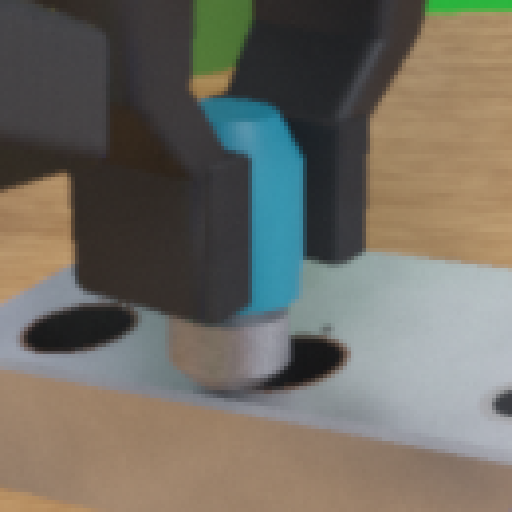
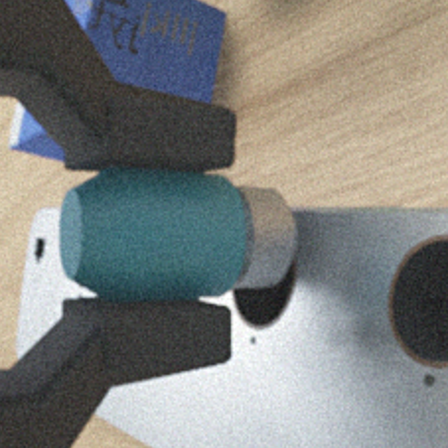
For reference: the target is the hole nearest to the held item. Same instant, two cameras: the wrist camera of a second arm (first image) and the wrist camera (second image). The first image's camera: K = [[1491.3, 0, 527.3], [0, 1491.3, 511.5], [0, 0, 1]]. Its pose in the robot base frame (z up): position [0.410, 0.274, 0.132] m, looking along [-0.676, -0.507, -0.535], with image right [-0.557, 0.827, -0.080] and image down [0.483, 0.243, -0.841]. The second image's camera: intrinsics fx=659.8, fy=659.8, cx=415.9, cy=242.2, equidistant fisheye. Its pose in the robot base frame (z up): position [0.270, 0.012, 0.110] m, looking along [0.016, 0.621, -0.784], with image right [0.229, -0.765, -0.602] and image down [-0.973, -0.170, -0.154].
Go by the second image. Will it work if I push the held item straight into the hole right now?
Not yet. Tilt the held item's tail end 9 deg up in the image and 6 deg closer to the camera, pivoting on its leading end. Move the held item 8.6 mm down in the image and 4.4 mm farther from the camera. Then push it straight in.
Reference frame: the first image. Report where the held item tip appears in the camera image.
[229, 373]
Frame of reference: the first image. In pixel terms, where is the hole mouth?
[285, 362]
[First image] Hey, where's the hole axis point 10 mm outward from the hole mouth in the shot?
[274, 305]
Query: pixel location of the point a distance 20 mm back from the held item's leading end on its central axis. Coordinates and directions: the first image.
[228, 251]
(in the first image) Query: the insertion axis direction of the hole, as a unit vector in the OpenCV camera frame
[0.08, 0.84, 0.53]
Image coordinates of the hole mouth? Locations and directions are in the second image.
[261, 278]
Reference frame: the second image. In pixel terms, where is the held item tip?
[278, 237]
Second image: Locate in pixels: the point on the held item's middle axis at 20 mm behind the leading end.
[184, 235]
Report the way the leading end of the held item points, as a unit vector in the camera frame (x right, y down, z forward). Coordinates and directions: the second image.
[0.70, 0.01, 0.72]
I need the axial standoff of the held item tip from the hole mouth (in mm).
1.4
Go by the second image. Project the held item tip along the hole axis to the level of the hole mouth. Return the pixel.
[283, 238]
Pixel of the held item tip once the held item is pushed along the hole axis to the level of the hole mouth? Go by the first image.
[230, 380]
